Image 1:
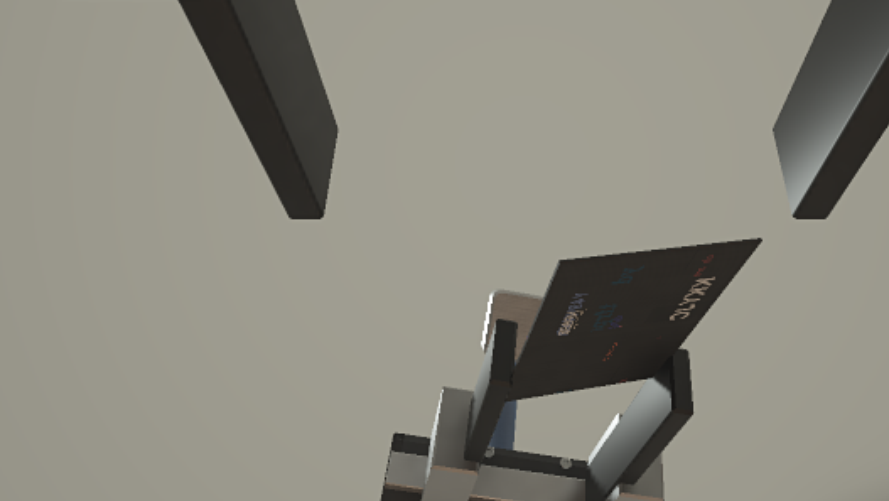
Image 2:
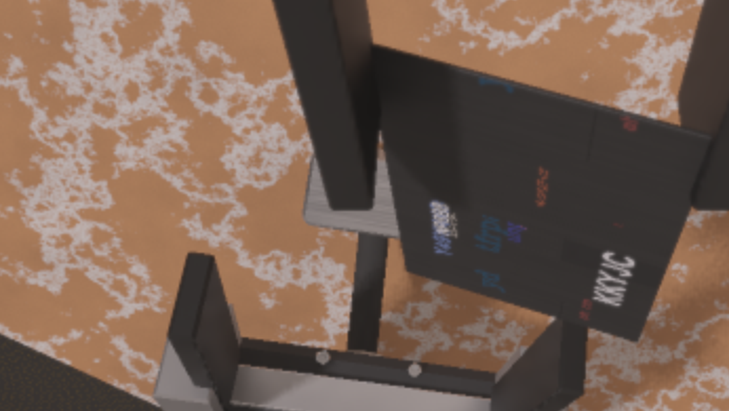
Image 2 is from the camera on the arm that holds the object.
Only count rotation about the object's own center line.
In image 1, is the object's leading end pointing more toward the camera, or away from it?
toward
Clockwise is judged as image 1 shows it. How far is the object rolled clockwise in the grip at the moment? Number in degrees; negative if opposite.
-18.1
